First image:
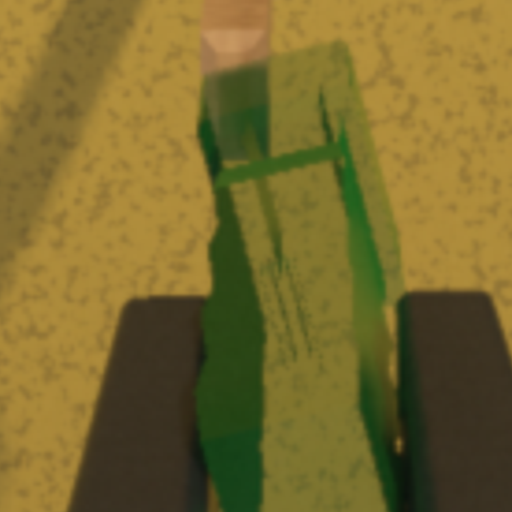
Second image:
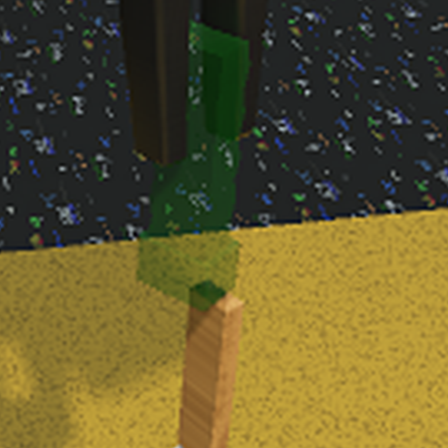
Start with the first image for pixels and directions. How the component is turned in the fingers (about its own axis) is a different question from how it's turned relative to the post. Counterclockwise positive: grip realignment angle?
-13°

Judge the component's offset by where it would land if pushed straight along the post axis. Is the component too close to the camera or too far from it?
Too far

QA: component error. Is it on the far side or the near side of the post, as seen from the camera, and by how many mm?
Far side, 4.3 mm

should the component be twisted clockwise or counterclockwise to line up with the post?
clockwise

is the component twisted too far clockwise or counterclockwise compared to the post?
counterclockwise

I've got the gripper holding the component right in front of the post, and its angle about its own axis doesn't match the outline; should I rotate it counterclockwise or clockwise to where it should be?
Rotate it 13° clockwise.

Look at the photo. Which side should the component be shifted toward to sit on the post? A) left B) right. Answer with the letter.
A

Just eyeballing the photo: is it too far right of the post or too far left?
It's too far right.
